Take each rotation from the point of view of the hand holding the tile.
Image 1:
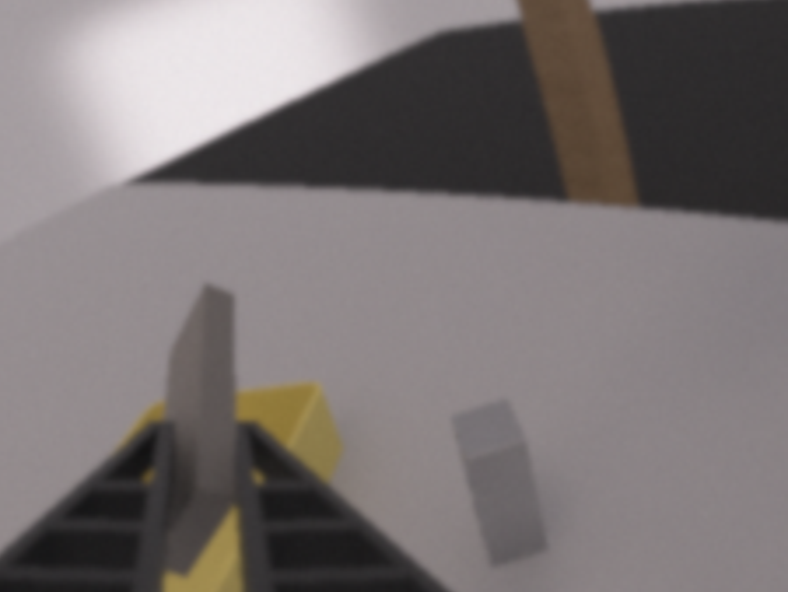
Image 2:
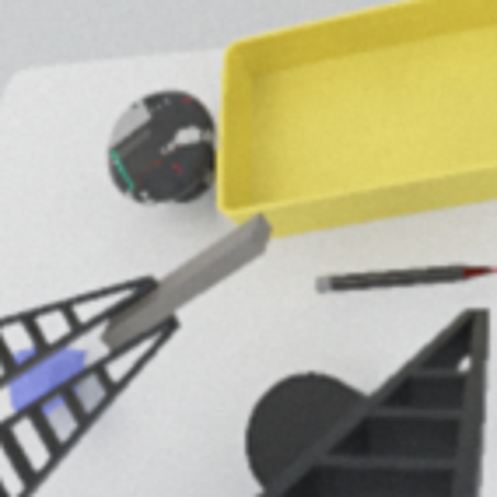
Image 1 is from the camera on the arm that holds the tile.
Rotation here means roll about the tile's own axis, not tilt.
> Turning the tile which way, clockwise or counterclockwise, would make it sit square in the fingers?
Counterclockwise
